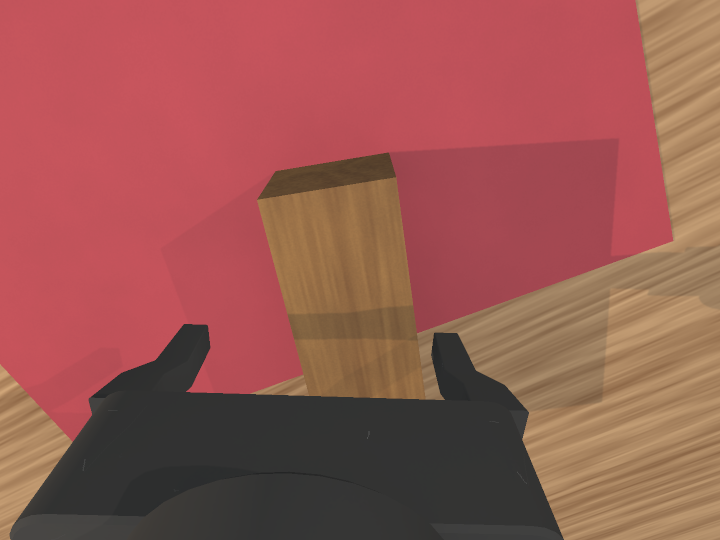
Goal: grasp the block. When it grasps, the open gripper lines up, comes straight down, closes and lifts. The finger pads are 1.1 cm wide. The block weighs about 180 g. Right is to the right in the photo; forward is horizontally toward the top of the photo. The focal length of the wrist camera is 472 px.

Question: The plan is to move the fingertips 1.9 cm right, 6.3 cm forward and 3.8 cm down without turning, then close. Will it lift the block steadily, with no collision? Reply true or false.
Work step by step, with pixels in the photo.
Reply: Open fingertips: [260, 156] and [475, 165]
Their height above the table: 1.1 cm
Way in: clear.
The fingers overlap it by 3.2 cm from their tips.
They meet a corner or a slope.
That's too steep for friction to hold.
Answer: false

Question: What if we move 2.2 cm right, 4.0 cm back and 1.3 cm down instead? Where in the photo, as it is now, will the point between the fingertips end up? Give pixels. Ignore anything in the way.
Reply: [373, 397]

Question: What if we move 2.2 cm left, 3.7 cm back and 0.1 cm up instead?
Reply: [272, 414]

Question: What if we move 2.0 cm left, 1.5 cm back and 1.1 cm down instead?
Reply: [279, 355]
